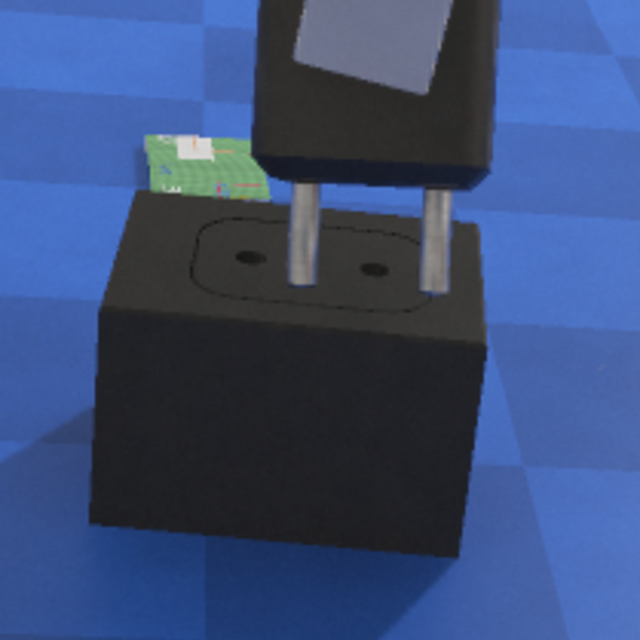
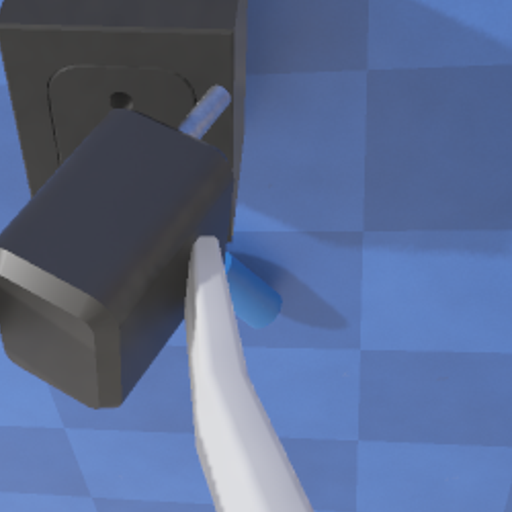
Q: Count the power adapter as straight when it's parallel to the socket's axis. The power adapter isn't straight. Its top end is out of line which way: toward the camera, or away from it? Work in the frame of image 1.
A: away
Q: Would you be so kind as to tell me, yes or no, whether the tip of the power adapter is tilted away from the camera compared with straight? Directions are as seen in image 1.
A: No
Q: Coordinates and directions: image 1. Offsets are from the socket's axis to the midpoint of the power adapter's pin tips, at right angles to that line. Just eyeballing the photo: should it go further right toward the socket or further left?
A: It should go further left.
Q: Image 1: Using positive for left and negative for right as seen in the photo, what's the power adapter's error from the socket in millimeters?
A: -8.3 mm
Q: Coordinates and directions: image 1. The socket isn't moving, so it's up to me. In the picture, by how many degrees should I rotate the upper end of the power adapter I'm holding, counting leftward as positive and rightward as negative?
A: -3°
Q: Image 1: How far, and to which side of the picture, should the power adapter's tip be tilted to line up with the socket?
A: 3° to the left
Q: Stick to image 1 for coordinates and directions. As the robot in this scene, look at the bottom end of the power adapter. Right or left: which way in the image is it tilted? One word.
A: right
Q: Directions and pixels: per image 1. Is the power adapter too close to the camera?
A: Yes.
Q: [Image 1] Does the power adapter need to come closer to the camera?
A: No.
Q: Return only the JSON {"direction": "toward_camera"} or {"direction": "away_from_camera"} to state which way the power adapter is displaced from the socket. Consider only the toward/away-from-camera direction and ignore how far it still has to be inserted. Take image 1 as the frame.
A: {"direction": "toward_camera"}
